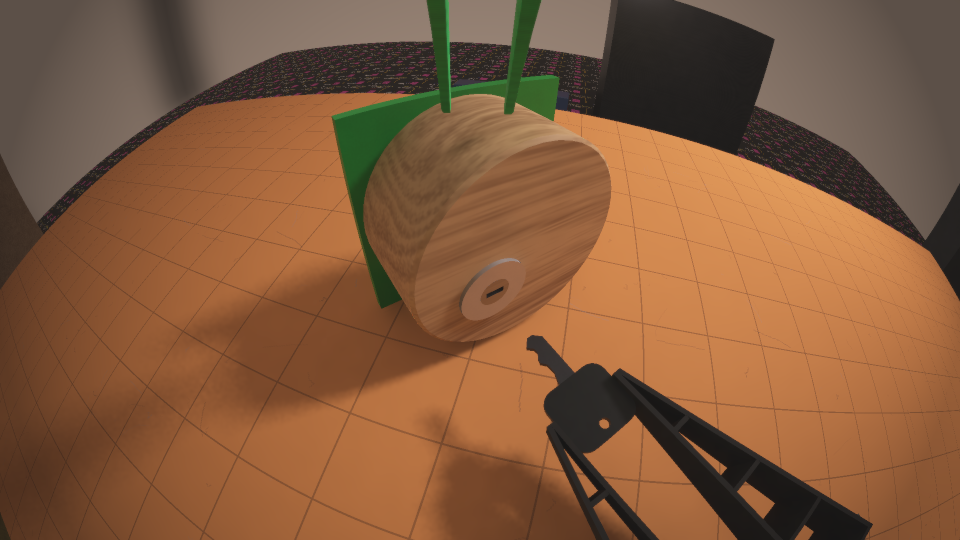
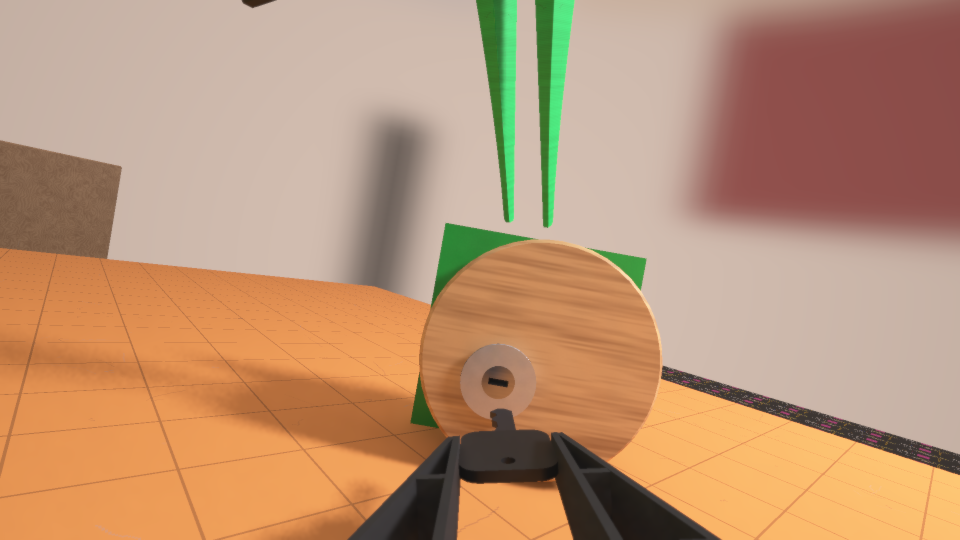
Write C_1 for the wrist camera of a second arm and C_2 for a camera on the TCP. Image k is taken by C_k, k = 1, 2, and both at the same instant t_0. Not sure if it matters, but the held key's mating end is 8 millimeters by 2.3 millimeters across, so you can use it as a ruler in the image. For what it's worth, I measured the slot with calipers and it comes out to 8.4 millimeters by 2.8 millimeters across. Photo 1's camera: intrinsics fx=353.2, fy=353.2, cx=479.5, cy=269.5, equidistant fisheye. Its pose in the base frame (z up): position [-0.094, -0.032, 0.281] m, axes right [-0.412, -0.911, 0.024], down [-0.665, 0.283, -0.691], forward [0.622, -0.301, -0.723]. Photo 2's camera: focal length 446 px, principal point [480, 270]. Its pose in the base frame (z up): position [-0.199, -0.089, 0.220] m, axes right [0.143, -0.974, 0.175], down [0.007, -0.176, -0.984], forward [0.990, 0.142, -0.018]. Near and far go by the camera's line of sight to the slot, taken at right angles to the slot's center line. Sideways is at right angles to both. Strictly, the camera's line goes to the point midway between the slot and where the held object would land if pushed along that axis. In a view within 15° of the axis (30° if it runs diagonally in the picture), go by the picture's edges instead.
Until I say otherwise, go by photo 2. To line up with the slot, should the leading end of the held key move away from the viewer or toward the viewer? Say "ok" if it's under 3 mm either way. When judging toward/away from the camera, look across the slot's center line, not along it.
toward
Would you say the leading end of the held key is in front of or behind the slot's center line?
behind
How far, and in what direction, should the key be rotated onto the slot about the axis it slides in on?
12 degrees clockwise
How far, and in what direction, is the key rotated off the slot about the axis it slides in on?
12 degrees counterclockwise
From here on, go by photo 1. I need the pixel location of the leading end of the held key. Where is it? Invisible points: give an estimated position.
[529, 337]
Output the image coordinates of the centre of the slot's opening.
[494, 292]
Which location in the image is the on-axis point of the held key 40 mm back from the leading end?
[597, 416]
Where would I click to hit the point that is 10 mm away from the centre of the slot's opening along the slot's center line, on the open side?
[509, 308]
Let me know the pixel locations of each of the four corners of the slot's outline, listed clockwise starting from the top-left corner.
[486, 294], [503, 285], [503, 290], [486, 298]
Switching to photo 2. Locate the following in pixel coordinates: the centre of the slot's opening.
[498, 382]
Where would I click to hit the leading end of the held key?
[500, 411]
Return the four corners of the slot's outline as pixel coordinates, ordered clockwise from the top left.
[488, 377], [508, 381], [507, 387], [487, 384]
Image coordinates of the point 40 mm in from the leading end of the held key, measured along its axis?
[507, 460]
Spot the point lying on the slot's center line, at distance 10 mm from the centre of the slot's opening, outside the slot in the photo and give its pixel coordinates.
[499, 389]
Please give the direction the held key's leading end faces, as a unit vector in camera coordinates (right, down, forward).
[0.00, -0.02, 1.00]
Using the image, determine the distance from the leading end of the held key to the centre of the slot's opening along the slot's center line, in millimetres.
23.4 mm
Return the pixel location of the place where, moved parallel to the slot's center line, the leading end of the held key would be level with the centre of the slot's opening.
[497, 392]
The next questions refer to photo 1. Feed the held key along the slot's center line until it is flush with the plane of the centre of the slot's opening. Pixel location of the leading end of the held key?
[495, 298]
